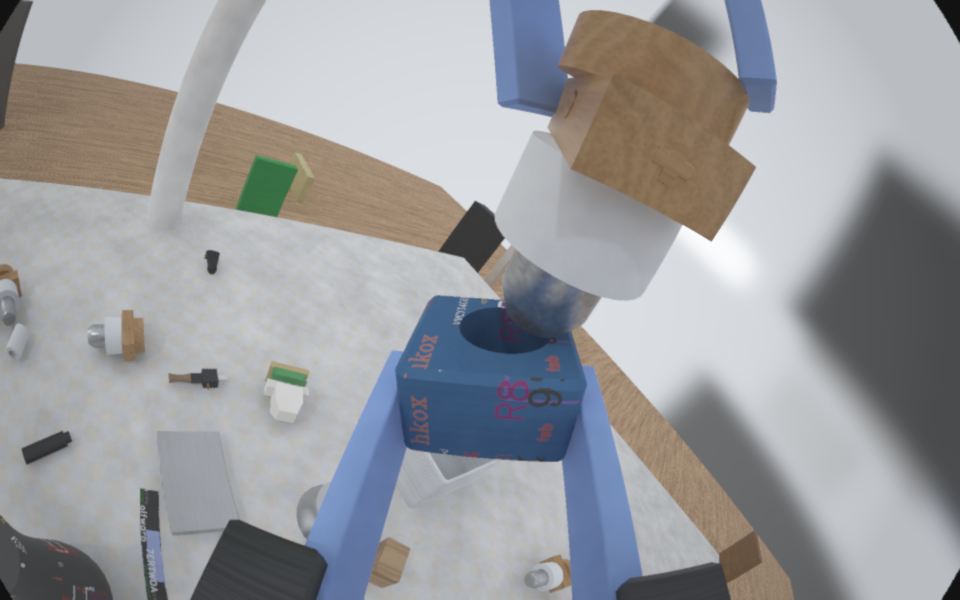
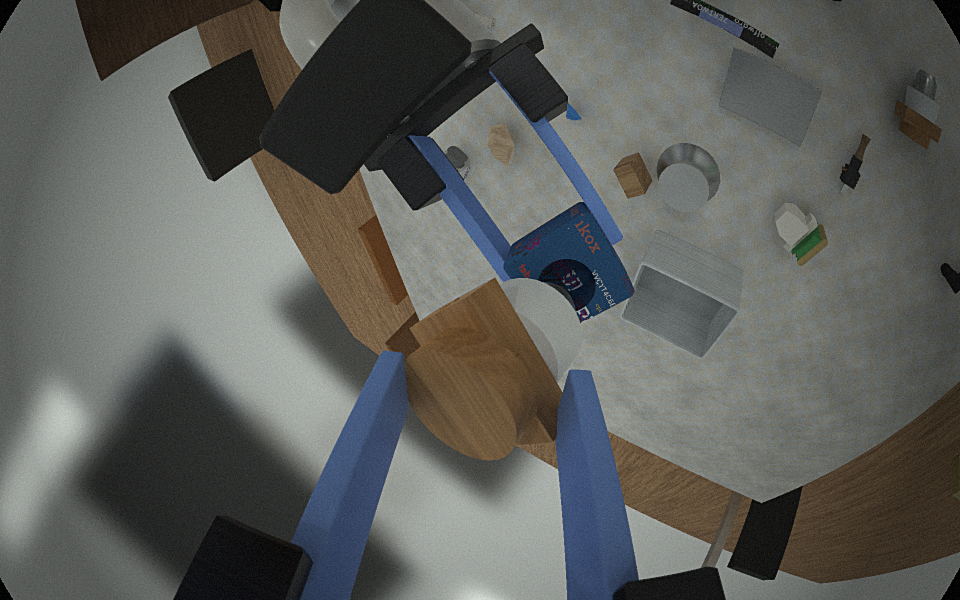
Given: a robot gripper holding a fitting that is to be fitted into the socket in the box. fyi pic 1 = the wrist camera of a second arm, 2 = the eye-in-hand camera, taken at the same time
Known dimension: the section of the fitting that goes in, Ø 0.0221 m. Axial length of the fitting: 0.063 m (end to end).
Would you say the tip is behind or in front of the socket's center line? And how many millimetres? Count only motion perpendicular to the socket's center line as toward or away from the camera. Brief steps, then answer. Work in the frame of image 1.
Image 1: tip at [535, 313], socket at [505, 327]
Image 2: tip at [553, 303], socket at [566, 286]
Let g be the gap along the axis, d the offset away from image 1's camera, and s the offset to the right in image 1
s ≈ 6.8 mm
In image 1 it looks 4.0 mm out along the axis: 0.87 g + 0.49 d - 0.02 s = 4.0
In image 2 it looks 6.0 mm out along the axis: 0.42 g + 0.83 d + 0.37 s = 6.0
Solving: g = 3.3 mm, d = 2.5 mm
Final answer: behind, 2.5 mm

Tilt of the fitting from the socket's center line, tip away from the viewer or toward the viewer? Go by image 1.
away

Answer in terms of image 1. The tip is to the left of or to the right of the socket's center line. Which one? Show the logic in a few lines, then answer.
Tip at [535, 313], socket at [505, 327]
Gap along the axis ≈ 3.4 mm
Pushed straight in, it lands at [534, 326]
Its miss has a component of 27.8 px to the right
Scale that way ≈ 4.11 px/mm
Offset = 27.8 / 4.11 = 6.8 mm
Final answer: right
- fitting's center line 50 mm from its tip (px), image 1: [637, 116]
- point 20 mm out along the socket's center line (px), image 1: [512, 247]
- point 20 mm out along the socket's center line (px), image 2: [567, 312]
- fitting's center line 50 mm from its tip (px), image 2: [483, 379]
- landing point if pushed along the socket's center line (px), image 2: [553, 299]
